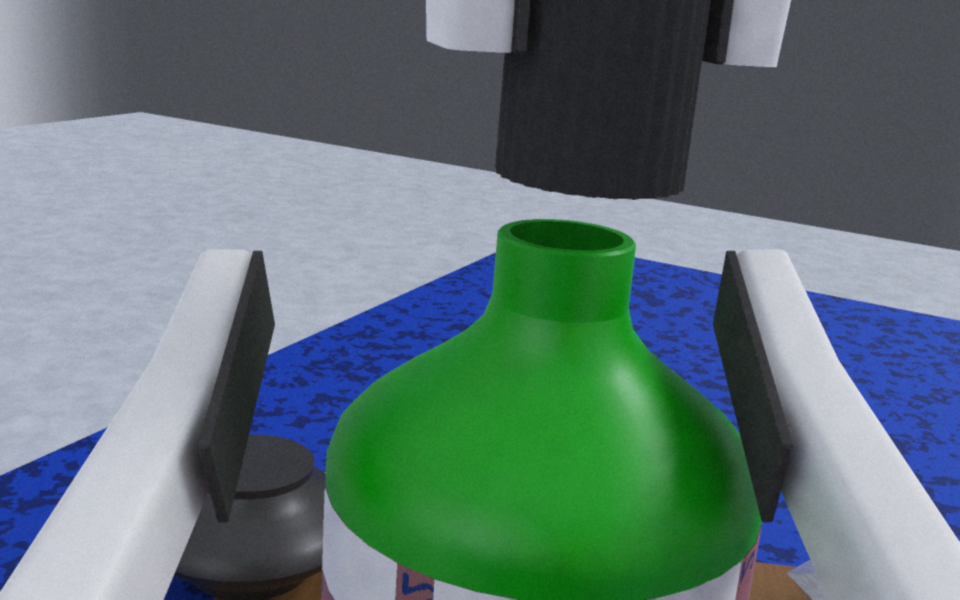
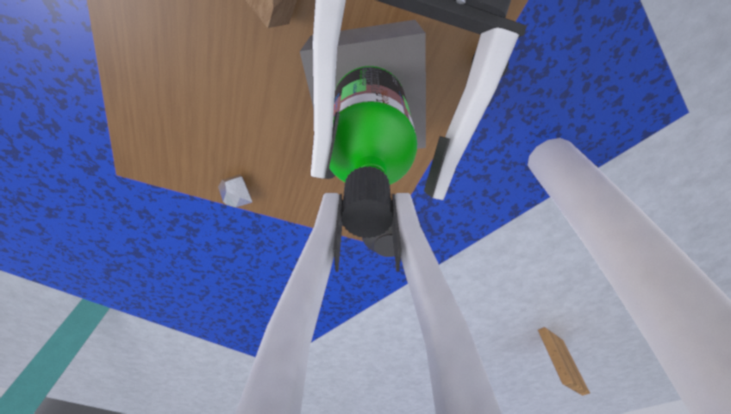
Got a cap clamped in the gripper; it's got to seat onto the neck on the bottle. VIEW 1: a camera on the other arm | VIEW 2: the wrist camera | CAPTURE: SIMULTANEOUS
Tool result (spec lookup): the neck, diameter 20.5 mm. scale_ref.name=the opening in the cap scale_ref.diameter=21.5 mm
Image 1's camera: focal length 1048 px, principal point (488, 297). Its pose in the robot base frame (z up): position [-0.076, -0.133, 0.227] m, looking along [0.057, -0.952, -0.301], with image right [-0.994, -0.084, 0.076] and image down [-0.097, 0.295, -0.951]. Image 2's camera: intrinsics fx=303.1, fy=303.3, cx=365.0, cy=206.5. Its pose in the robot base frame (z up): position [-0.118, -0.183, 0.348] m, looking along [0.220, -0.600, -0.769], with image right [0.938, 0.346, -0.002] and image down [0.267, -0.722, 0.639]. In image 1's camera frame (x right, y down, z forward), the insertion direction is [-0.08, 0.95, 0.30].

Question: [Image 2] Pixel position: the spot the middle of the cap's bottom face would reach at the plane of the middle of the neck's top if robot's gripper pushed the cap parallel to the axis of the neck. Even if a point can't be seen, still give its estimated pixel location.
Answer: (367, 177)
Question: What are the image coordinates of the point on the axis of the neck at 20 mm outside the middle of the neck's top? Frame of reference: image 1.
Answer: (580, 98)
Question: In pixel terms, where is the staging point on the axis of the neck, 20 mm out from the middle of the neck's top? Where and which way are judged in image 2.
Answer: (371, 197)
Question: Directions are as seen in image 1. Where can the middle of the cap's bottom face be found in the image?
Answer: (588, 177)
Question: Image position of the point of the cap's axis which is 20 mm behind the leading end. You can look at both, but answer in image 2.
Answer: (367, 206)
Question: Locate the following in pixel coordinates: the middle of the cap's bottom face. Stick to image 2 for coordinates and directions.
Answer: (367, 185)
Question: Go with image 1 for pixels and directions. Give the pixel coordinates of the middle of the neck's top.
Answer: (566, 235)
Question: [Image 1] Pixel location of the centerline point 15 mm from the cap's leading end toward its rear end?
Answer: (600, 72)
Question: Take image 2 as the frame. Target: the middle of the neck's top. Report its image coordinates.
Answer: (370, 178)
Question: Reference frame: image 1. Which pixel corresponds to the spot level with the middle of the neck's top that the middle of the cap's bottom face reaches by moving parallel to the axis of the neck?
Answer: (582, 236)
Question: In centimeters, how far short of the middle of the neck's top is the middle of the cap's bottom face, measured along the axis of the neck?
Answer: 0.88 cm
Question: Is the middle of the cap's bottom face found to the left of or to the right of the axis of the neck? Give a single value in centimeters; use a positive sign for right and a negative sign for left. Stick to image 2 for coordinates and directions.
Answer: -0.22
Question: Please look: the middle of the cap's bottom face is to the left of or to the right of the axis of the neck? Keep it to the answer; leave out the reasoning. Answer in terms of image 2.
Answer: Left
